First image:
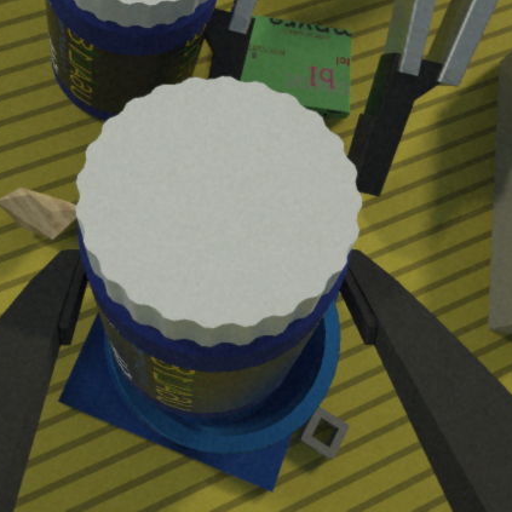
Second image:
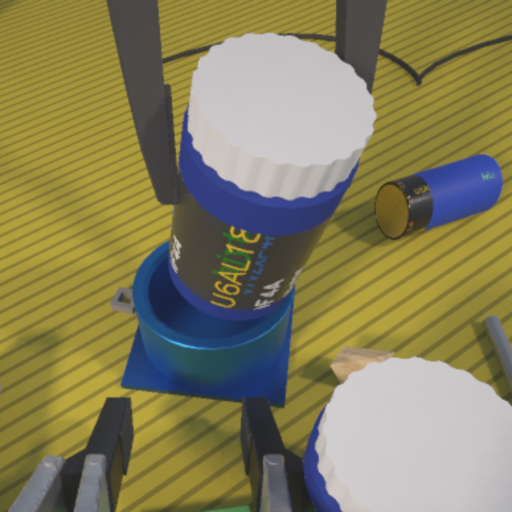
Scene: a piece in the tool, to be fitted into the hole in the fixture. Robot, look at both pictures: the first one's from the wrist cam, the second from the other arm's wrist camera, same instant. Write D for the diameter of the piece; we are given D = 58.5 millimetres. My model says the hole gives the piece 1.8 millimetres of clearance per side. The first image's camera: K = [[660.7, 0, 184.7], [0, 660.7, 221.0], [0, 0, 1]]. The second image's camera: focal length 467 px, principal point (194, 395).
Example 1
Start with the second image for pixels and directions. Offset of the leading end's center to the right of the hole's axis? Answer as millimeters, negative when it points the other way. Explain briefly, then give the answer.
Leading end at (231, 267), hole at (212, 283)
Gap along the axis ≈ 9.3 mm
Pushed straight in, it lands at (231, 281)
Its miss has a component of 19.0 px to the right
Scale that way ≈ 2.11 px/mm
Offset = 19.0 / 2.11 = 9.0 mm
So: 9.0

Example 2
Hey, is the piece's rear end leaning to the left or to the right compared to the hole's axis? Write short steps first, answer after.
Leading end at (231, 267)
50 mm back along its center line: (258, 181)
If it were straight, that would be at (233, 165)
The difference has a component of 24.3 px to the right
At about 2.77 px/mm, that's 24.3 / 2.77 = 8.8 mm
Its rear end leans asin(8.8 / 50) = 10° that way, so its leading end points to the left
So: Right

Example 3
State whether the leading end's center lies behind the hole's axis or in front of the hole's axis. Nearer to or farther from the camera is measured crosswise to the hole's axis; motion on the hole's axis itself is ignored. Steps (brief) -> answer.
The second image: leading end at (231, 267), hole at (212, 283)
The first image: leading end at (204, 321), hole at (226, 328)
Let g be the gap along the axis, d the offset away from the second image's camera, and s the offset to the right in the second image
s ≈ 9.0 mm
In the second image it looks 7.2 mm out along the axis: 0.69 g + 0.72 d - 0.02 s = 7.2
In the first image it looks -5.3 mm out along the axis: 0.23 g - 0.64 d - 0.74 s = -5.3
Solving: g = 9.4 mm, d = 1.3 mm
So: Behind

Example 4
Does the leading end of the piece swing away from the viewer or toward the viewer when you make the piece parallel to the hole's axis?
Toward
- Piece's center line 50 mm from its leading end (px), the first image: (211, 256)
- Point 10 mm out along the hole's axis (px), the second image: (211, 268)
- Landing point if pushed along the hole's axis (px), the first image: (199, 325)
